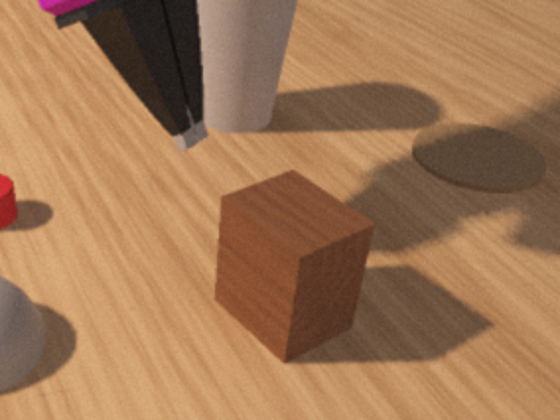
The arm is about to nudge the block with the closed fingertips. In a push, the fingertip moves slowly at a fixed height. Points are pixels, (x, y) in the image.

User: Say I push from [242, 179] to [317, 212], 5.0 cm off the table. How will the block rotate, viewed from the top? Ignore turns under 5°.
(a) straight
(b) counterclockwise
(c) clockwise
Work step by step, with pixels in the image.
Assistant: In the image, it goes mostly right.
The center of mass is at [288, 264]. Projected to the push's height, it's at [293, 234].
The push's line passes above the center of mass.
Pushing right, above the center of mass, turns it clockwise.
Answer: c
